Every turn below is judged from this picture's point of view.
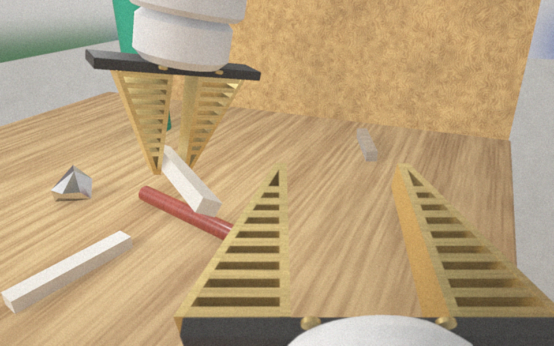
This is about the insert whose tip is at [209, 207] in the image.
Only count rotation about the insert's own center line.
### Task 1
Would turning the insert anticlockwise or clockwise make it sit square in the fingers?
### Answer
anticlockwise
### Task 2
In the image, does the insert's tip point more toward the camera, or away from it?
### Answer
toward
